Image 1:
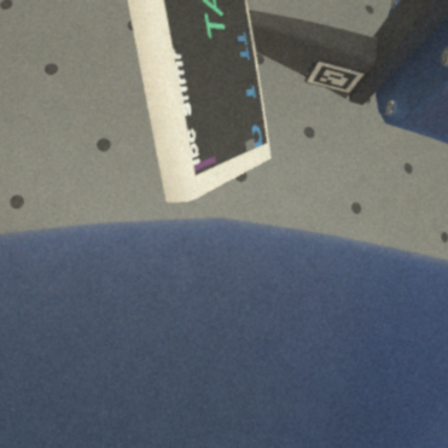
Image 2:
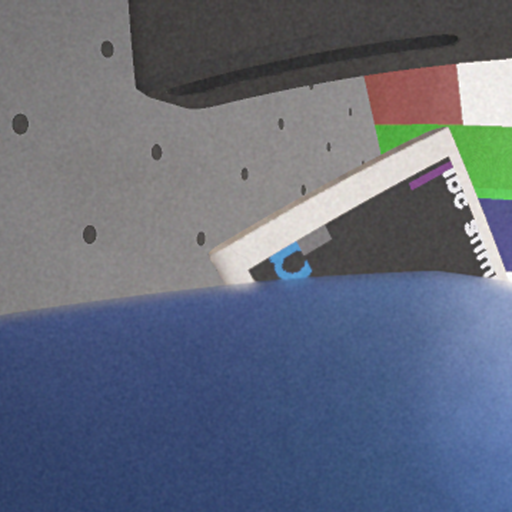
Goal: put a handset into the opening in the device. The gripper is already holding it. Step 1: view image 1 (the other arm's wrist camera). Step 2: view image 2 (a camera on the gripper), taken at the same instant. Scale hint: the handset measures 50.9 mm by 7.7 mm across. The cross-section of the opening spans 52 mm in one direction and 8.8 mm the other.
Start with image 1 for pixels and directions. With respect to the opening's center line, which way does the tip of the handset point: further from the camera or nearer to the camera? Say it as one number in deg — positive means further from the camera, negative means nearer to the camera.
+17
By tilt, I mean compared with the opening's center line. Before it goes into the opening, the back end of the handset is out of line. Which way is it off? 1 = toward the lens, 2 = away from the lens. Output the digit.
1
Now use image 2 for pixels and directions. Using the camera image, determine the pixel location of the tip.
[334, 182]
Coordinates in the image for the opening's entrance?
[306, 62]
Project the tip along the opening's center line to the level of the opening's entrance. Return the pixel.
[317, 65]
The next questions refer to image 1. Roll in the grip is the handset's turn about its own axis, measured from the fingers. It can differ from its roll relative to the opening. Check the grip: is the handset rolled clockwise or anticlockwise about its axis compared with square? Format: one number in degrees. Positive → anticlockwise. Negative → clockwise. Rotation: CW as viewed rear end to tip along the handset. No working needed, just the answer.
-36
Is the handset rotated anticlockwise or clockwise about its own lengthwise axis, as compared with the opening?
Clockwise
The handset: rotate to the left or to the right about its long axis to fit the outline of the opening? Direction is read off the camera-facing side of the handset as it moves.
Right
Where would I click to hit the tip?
[226, 176]
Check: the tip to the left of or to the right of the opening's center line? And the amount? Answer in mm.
Left, 3 mm
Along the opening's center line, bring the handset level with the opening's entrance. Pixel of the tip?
[222, 258]
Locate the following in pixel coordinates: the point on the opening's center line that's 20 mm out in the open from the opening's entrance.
[238, 184]
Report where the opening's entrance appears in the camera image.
[234, 258]
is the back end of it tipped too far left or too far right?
left
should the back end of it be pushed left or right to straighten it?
right
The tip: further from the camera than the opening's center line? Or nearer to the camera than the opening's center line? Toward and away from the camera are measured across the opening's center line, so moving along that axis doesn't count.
Nearer
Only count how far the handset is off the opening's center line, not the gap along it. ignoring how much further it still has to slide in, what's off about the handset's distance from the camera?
it's too close
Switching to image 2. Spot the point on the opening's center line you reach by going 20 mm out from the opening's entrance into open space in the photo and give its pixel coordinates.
[321, 172]
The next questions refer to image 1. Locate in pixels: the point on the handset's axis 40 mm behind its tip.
[201, 26]
